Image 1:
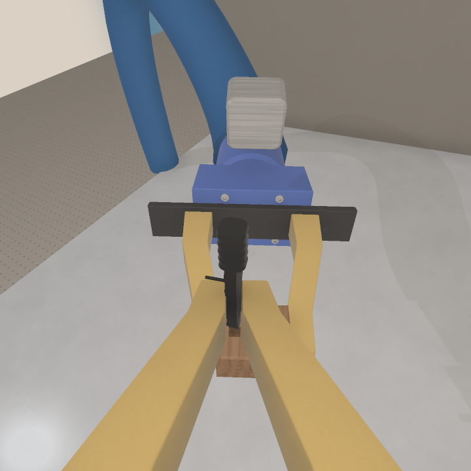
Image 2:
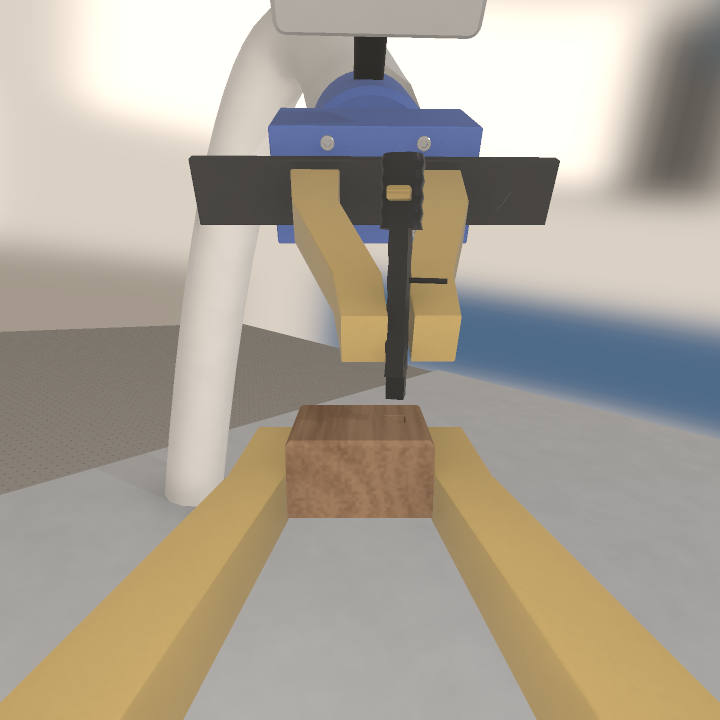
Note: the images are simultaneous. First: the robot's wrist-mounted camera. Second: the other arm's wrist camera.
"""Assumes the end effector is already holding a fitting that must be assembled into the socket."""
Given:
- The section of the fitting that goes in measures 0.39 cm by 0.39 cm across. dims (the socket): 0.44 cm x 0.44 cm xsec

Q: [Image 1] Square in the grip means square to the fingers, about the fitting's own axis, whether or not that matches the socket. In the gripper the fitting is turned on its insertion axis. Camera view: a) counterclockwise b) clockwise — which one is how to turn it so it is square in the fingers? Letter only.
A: a
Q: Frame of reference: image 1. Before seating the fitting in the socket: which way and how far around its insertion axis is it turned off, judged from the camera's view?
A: clockwise 11.4°
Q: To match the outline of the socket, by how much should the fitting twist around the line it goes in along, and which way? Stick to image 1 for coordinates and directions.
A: Anticlockwise, 11.4°.
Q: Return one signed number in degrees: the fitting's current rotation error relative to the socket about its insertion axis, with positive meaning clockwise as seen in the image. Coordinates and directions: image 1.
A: 11.4
